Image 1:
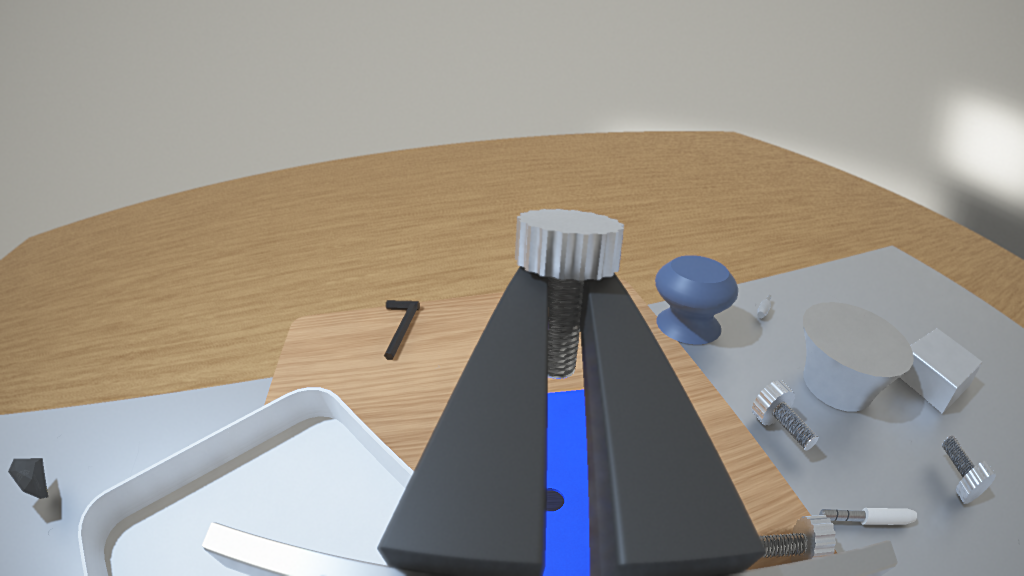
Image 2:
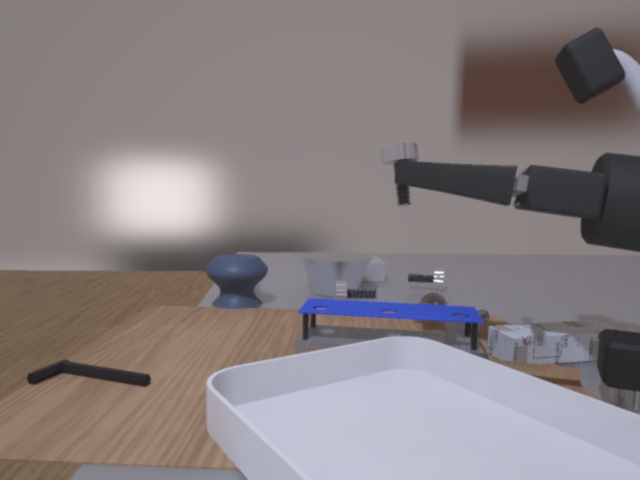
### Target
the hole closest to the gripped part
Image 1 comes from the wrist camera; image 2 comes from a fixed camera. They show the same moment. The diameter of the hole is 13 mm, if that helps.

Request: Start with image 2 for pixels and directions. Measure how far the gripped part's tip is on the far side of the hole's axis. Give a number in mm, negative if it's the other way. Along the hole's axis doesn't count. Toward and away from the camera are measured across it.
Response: -2.1
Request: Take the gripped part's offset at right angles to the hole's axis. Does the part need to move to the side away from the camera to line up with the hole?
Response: Yes
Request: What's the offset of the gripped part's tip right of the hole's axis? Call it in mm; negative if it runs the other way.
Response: 9.2
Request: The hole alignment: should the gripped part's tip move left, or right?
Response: left
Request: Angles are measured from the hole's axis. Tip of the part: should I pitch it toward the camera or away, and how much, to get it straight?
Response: Away, 5°
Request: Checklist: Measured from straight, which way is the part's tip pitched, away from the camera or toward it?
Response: The tip is pitched 5° toward the camera.
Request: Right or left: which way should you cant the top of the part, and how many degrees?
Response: Right, 8 degrees
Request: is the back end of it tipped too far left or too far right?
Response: left
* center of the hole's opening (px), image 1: (549, 499)
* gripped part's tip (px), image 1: (556, 369)
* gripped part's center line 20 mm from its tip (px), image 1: (562, 309)
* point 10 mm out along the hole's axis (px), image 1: (550, 486)
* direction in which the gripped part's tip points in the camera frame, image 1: [-0.05, 0.93, 0.37]
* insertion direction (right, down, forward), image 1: [0.02, 0.87, 0.49]
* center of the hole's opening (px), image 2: (389, 311)
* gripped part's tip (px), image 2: (404, 205)
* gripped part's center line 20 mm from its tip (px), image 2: (401, 180)
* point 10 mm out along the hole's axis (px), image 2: (389, 298)
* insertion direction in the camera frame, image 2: [-0.02, 0.99, 0.11]
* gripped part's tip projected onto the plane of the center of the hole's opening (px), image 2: (400, 312)
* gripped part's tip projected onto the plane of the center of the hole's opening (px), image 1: (548, 517)
